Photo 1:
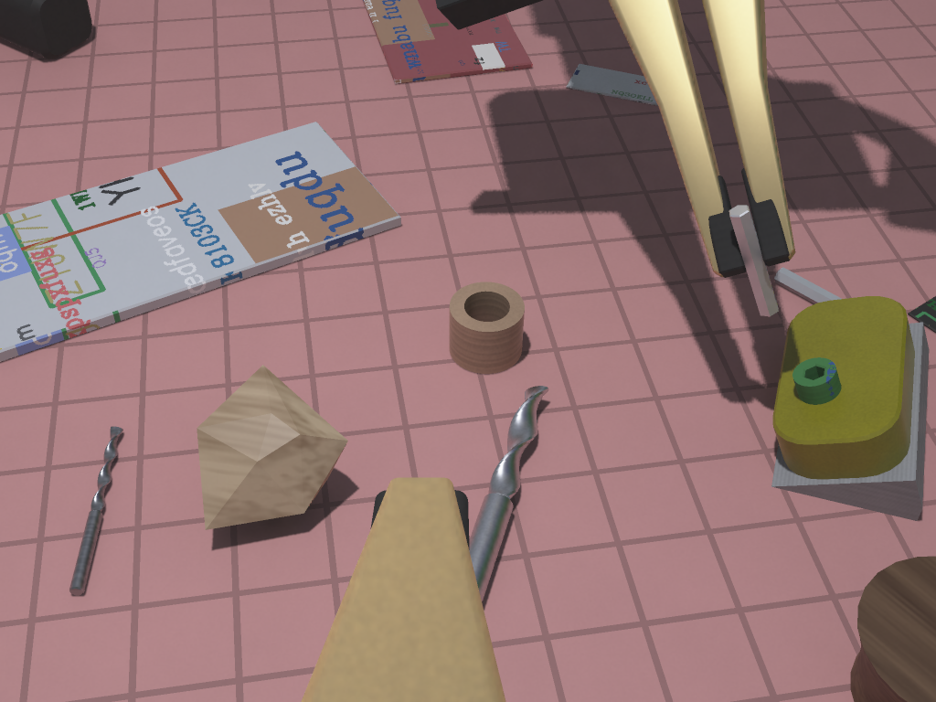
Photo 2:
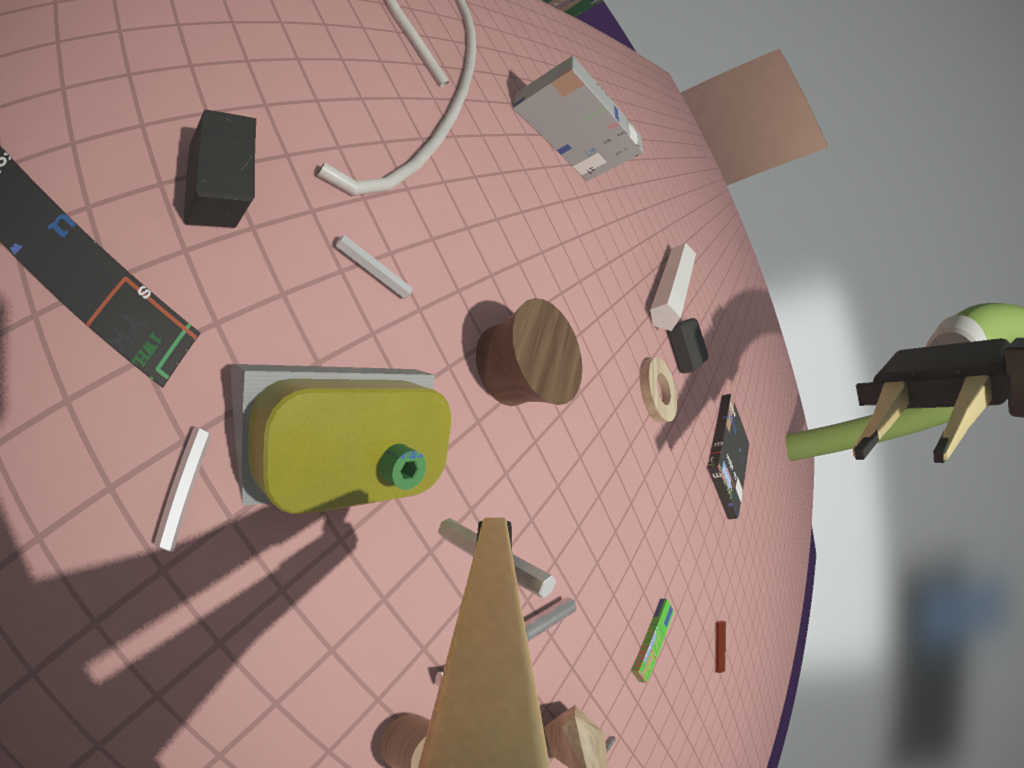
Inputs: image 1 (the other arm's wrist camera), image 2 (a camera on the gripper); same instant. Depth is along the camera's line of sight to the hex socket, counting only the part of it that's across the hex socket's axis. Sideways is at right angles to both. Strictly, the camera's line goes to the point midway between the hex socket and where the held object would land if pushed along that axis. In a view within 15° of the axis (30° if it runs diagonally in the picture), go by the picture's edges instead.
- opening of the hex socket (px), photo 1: (814, 371)
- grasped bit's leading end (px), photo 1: (769, 311)
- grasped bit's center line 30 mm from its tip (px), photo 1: (741, 218)
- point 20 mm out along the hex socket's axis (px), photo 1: (797, 314)
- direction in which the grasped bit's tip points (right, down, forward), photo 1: [0.37, 0.75, 0.55]
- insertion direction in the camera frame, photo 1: [0.37, 0.75, 0.55]
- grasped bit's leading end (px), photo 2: (445, 527)
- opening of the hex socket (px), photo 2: (409, 470)
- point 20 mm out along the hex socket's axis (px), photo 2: (457, 497)
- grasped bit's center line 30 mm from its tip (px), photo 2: (539, 582)
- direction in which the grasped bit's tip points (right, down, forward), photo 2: [-0.73, -0.20, 0.65]
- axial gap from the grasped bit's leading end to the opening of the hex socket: 19.9 mm
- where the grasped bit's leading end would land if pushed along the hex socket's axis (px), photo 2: (399, 497)
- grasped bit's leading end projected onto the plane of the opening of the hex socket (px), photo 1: (786, 367)
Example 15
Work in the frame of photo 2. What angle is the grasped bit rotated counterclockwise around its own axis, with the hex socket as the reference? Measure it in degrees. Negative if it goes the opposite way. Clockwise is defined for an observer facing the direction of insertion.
13
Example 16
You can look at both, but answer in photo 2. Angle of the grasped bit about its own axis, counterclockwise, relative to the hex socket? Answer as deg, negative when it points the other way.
13
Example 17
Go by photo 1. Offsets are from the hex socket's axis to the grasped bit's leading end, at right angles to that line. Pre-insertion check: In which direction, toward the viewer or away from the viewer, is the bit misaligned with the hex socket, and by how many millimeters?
Away from the viewer, 4.8 mm
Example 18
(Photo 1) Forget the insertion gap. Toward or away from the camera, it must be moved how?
Toward the camera
